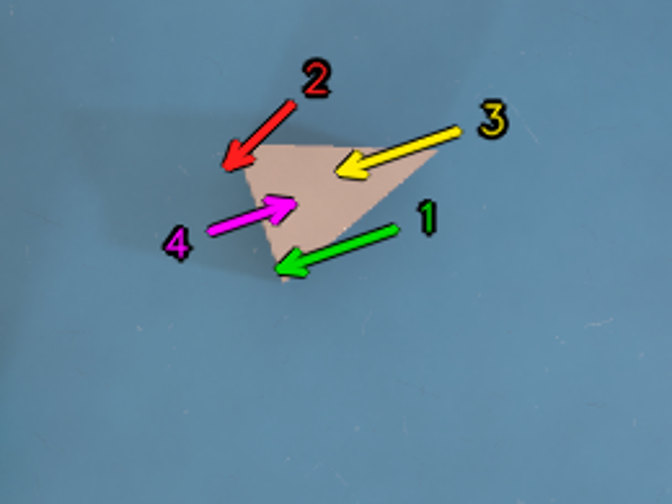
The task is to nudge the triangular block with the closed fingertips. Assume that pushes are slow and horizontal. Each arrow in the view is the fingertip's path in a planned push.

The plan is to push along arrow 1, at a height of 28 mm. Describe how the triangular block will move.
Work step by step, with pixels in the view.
The push goes from (394, 229) to (280, 269).
In the view, it goes mostly left.
The center of mass is at (317, 196).
The push's line passes below the center of mass.
Pushing left, below the center of mass, turns it clockwise.
Answer: It slides, and turns clockwise by about 15° (seen from above).
